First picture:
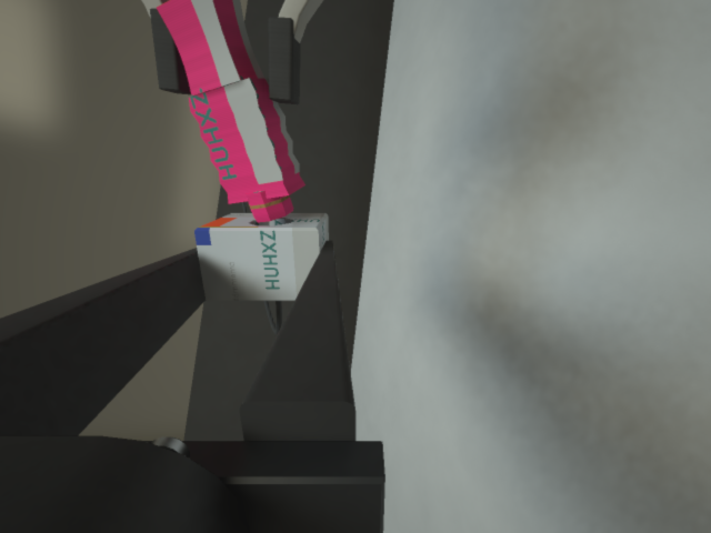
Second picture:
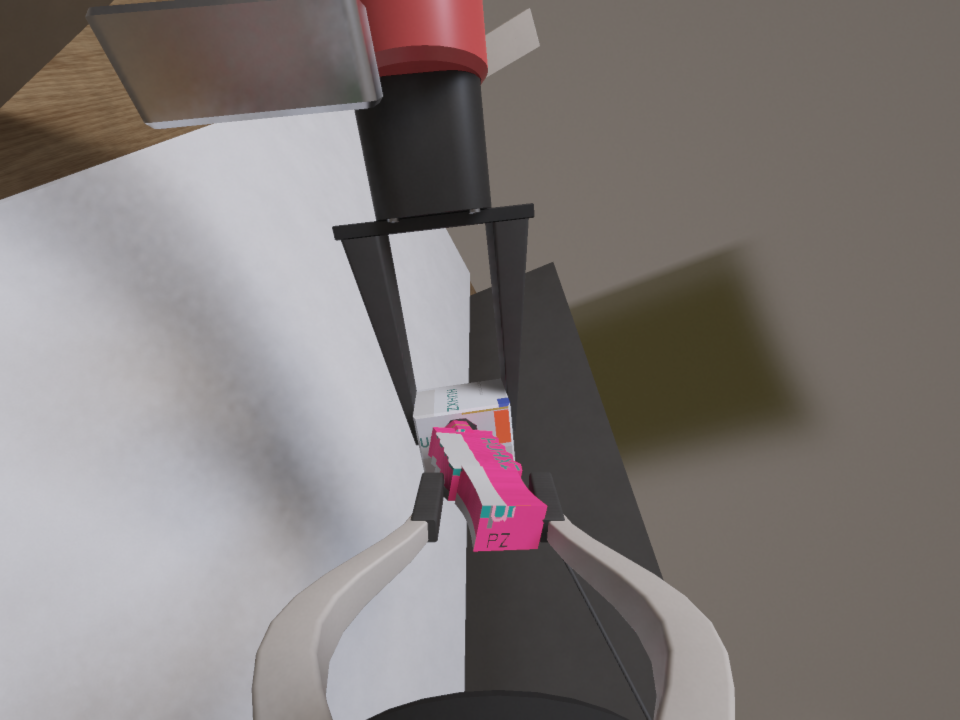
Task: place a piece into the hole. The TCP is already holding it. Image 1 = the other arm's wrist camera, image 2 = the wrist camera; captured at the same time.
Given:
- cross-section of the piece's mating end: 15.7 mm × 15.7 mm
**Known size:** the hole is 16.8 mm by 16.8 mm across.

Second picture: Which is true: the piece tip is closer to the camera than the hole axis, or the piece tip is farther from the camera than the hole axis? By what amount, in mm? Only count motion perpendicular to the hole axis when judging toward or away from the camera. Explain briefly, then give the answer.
The second picture: leading end at (456, 435), hole at (460, 434)
The first picture: leading end at (274, 215), hole at (271, 221)
Let g be the gap along the axis, d the offset away from the second picture's camera, and s the offset to the right in the second picture
s ≈ -1.9 mm
In the second picture it looks 0.5 mm out along the axis: 0.54 g + 0.84 d + 0.01 s = 0.5
In the first picture it looks 2.6 mm out along the axis: 0.98 g + 0.17 d + 0.06 s = 2.6
Solving: g = 3.0 mm, d = -1.3 mm
Answer: 1.3 mm closer
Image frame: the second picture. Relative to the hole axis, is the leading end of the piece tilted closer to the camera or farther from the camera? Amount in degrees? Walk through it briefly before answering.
Leading end at (456, 435)
50 mm back along its center line: (488, 489)
If it were straight, that would be at (461, 512)
The difference has a component of 16.8 px closer to the camera
At about 2.21 px/mm, that's 16.8 / 2.21 = 7.6 mm
Its rear end leans asin(7.6 / 50) = 9° that way, so its leading end points farther from the camera
Answer: 9 deg farther
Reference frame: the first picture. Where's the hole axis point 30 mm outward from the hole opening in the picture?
(264, 146)
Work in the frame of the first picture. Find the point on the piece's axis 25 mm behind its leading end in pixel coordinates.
(252, 153)
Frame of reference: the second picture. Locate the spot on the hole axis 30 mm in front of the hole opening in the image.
(463, 473)
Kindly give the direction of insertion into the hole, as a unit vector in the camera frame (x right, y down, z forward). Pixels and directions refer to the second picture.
[-0.10, -0.35, 0.93]
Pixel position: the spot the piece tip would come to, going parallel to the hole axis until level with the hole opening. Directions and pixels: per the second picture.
(456, 432)
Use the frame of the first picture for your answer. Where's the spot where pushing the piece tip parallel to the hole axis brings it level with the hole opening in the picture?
(275, 222)
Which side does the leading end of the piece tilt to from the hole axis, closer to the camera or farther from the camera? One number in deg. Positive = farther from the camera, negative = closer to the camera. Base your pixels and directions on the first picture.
4
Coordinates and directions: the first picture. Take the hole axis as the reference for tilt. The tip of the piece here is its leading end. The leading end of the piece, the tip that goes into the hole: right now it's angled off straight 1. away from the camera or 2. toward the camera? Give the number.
1
